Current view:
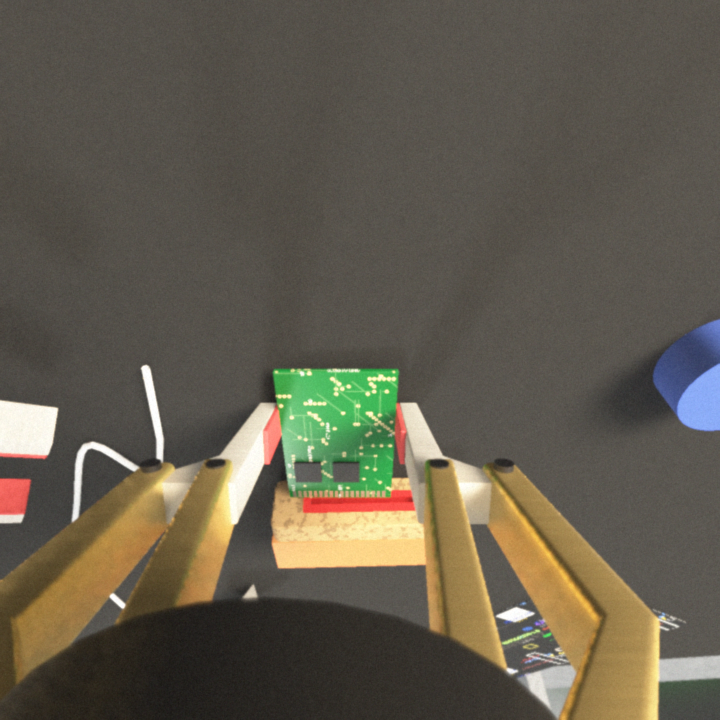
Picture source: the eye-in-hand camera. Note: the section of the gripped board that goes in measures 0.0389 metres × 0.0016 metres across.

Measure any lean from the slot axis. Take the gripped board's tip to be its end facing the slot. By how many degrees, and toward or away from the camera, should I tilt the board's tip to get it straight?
7 degrees, away from the camera.
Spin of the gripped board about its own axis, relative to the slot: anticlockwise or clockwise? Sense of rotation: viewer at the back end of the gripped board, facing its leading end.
Clockwise
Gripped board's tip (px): (340, 496)
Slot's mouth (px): (362, 500)
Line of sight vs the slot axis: 31°
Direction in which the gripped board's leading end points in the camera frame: [0.00, 0.82, 0.57]
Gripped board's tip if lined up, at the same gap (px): (362, 496)
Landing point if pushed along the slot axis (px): (340, 500)
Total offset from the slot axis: 8.4 mm
